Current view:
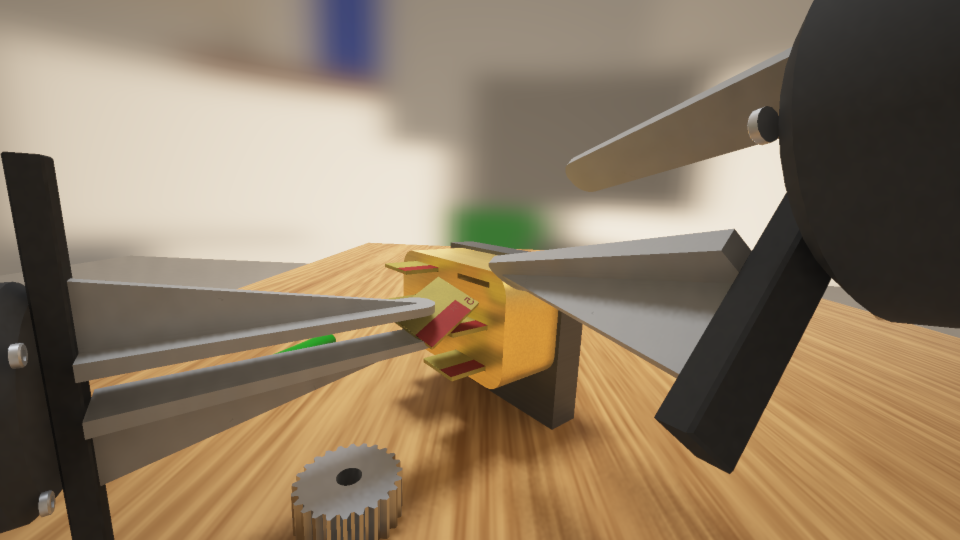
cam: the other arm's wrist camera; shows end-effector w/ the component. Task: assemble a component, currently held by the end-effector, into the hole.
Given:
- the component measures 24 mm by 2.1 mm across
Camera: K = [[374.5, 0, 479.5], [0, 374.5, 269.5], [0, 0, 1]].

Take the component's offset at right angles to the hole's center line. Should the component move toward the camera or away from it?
toward
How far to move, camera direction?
1 mm toward the camera.
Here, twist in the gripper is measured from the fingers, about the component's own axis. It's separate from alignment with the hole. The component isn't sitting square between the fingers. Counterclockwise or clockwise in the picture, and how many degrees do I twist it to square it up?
Counterclockwise, 24°
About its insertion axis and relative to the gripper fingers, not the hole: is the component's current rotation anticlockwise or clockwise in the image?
clockwise
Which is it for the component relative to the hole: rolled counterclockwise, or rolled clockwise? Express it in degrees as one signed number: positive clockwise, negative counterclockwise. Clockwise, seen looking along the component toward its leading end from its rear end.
27
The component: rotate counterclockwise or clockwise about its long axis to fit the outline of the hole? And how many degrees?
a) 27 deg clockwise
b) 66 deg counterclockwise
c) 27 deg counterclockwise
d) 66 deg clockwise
c
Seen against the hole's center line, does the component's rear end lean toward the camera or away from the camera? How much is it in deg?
toward, 5 deg
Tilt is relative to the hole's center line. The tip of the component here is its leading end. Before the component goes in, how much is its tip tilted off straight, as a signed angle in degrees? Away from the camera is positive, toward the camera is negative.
+5°
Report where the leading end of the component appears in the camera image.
(458, 290)
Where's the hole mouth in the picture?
(472, 280)
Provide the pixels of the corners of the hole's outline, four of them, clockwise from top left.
(457, 272), (489, 282), (489, 288), (457, 278)
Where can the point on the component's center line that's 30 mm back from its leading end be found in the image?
(413, 329)
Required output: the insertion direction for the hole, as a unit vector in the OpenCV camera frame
[0.78, -0.08, 0.63]
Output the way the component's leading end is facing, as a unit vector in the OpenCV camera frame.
[0.58, -0.50, 0.64]
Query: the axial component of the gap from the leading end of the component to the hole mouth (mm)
8 mm
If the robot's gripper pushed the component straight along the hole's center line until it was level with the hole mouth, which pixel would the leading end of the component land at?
(471, 288)
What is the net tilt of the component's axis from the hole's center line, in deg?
27 deg
